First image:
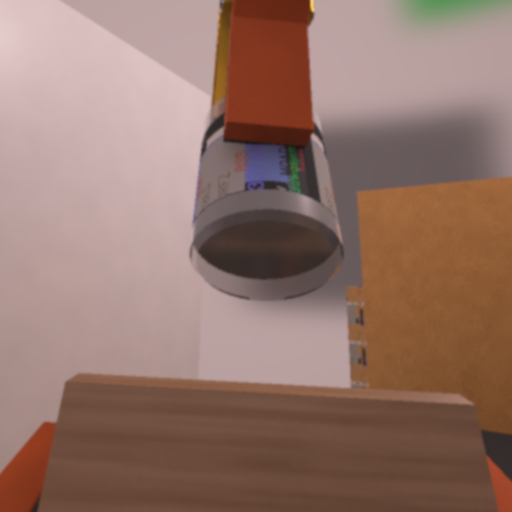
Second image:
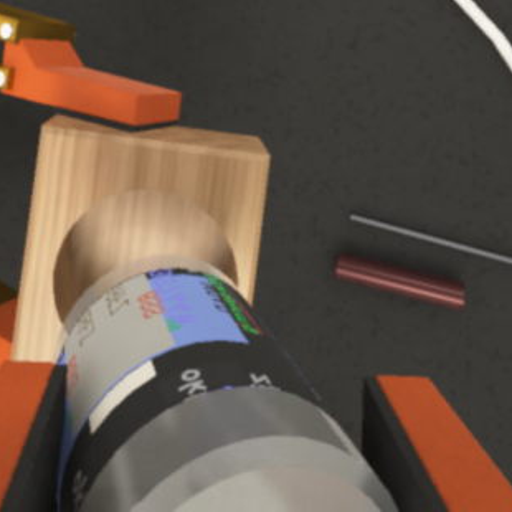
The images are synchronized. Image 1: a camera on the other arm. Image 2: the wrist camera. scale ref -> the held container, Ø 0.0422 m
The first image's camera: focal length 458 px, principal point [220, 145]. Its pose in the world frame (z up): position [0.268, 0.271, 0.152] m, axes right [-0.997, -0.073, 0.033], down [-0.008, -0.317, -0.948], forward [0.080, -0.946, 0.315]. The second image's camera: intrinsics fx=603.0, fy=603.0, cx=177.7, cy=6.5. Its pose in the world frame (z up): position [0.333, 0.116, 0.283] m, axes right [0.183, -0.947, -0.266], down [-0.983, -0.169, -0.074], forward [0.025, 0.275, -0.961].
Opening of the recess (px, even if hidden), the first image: [268, 400]
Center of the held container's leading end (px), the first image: [265, 265]
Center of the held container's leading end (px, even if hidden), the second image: [155, 354]
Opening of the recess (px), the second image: [145, 283]
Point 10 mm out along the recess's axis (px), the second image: [142, 301]
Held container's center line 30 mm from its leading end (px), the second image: [194, 461]
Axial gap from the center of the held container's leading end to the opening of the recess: 32.7 mm
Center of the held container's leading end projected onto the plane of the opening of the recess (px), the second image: [161, 284]
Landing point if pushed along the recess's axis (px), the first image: [266, 402]

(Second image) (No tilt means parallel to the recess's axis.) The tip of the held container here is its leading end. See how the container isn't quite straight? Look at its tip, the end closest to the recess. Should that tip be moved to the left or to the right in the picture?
Right

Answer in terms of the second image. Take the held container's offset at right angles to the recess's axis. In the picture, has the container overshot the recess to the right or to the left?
It has overshot to the right.
